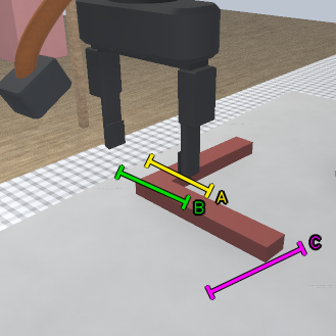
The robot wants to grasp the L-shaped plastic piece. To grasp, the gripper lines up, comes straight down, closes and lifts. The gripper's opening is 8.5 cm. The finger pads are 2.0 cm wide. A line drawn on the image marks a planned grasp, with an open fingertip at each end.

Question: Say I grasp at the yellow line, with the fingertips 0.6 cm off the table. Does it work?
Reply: Yes.
